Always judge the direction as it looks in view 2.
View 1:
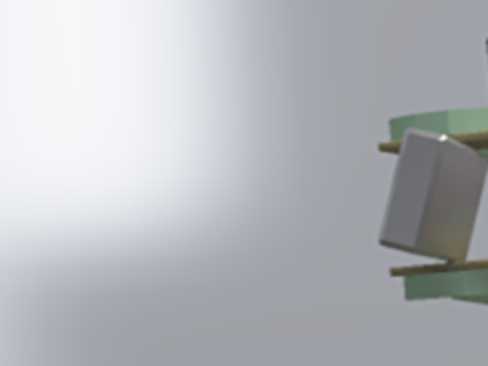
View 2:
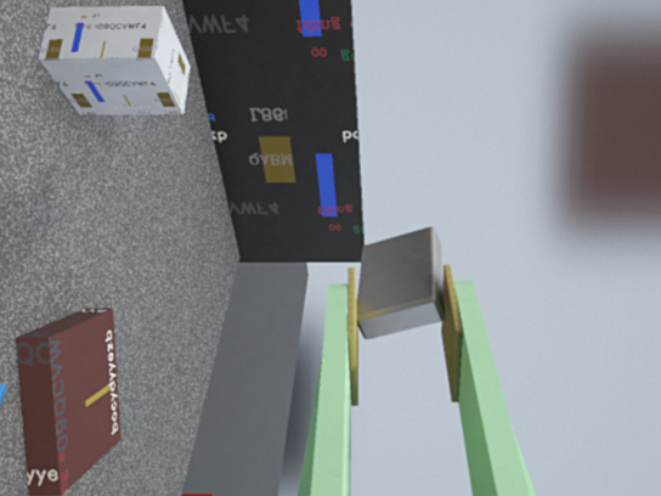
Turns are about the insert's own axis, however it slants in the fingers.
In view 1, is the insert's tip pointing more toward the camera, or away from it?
toward
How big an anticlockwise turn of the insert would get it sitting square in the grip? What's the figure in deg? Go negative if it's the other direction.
-19
